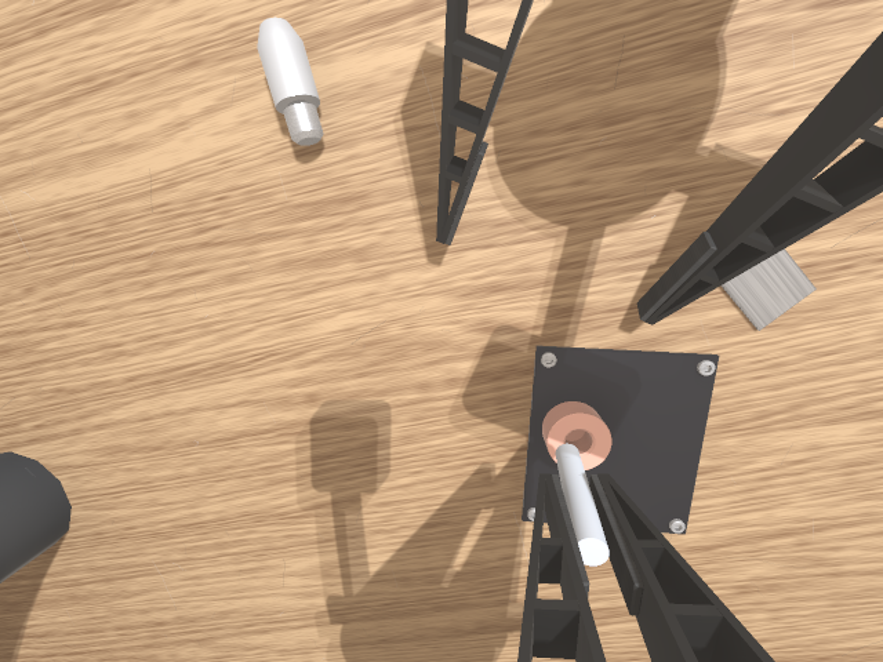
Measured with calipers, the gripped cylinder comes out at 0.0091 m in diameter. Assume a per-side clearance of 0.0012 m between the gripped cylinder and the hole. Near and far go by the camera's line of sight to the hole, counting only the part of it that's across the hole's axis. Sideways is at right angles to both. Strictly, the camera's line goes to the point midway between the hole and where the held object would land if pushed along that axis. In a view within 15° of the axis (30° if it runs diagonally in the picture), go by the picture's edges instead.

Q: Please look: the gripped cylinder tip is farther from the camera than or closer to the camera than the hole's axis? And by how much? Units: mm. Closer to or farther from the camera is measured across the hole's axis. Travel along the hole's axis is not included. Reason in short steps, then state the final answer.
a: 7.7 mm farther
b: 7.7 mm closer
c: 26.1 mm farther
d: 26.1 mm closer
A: Tip at [567, 454], hole at [579, 443]
Gap along the axis ≈ 16.7 mm
Pushed straight in, it lands at [558, 434]
Its miss has a component of 16.4 px closer to the camera
Scale that way ≈ 2.14 px/mm
Offset = 16.4 / 2.14 = 7.7 mm
=> b
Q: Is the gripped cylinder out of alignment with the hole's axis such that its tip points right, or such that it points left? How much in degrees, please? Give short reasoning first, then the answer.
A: Tip at [567, 454]
30 mm back along its center line: [579, 504]
If it were straight, that would be at [589, 503]
The difference has a component of 9.2 px left
At about 3.18 px/mm, that's 9.2 / 3.18 = 2.9 mm
Its back end leans asin(2.9 / 30) = 6° that way, so its tip points right
=> 6° right
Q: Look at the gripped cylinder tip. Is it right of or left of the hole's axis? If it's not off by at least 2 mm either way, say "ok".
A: Left
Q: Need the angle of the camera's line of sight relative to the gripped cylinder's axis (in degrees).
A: 31
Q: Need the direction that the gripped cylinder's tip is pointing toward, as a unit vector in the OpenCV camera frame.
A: [0.18, -0.24, 0.96]
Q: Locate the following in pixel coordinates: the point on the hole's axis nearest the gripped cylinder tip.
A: [590, 464]
